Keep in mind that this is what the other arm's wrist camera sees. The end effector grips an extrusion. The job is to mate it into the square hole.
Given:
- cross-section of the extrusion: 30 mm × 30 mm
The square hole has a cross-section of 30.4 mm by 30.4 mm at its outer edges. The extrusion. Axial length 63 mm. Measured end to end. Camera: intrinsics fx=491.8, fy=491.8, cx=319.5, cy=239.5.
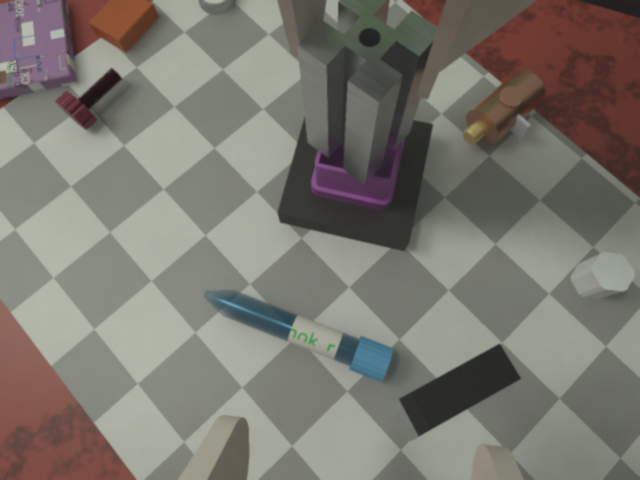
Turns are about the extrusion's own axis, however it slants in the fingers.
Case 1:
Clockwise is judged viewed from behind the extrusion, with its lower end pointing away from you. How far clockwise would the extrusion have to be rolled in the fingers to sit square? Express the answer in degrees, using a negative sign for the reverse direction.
-19
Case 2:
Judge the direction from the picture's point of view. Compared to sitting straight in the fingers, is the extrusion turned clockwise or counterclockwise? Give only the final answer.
Clockwise
